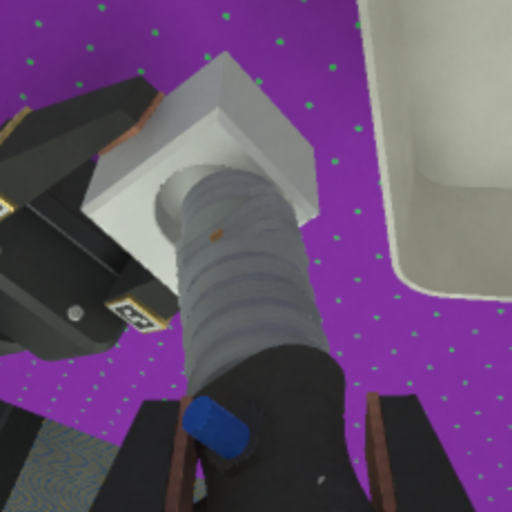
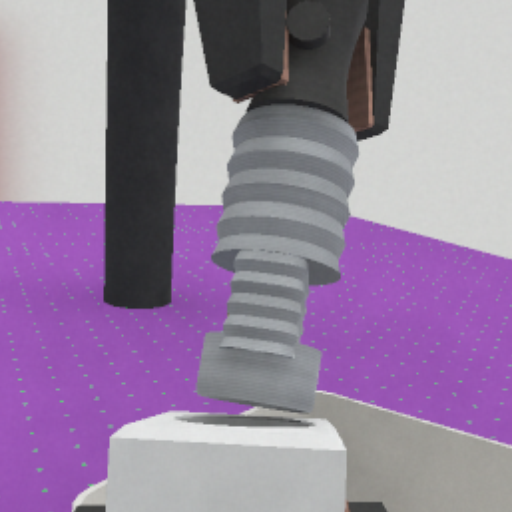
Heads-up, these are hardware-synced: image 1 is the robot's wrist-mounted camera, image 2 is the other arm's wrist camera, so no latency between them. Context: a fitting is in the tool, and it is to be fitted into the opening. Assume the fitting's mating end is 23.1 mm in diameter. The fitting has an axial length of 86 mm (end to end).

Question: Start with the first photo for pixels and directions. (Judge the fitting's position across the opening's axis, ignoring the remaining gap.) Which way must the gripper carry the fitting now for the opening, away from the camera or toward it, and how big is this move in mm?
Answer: Away from the camera, 3.4 mm.

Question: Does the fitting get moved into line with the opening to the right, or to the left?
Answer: left

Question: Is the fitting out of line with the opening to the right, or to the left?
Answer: right

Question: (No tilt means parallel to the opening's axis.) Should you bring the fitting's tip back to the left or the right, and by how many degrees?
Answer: The right, 8°
